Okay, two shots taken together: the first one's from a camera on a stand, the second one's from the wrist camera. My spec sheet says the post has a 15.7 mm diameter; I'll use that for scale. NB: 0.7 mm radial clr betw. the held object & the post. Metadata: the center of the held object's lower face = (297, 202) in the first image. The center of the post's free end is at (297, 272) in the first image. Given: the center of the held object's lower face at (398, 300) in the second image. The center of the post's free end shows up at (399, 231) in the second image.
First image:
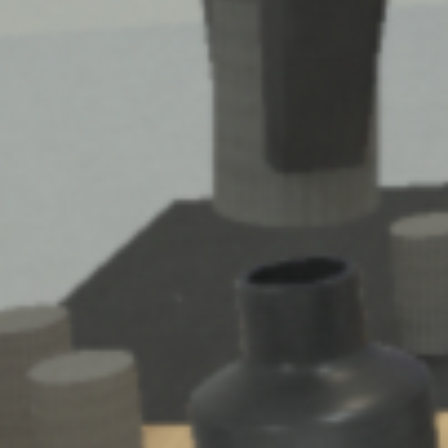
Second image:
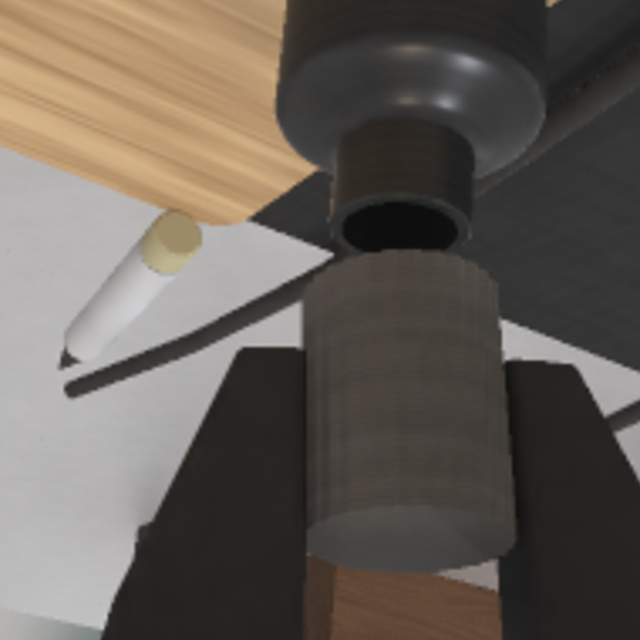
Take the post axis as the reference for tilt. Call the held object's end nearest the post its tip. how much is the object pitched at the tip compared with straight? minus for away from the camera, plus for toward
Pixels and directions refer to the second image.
-3.9°
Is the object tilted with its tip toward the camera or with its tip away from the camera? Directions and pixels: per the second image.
It's tilted 3.9° with its tip away from the camera.
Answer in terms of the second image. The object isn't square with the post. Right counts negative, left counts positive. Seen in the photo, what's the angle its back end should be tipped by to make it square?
5.0°
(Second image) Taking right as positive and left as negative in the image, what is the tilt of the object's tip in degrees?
-5.0°
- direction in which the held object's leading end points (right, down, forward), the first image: [0.00, 0.99, 0.13]
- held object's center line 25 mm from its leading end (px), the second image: (406, 519)
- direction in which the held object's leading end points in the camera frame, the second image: [0.05, -0.89, 0.44]
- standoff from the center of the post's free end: 8.9 mm
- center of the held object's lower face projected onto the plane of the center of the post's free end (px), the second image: (403, 228)
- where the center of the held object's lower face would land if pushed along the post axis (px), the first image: (304, 271)
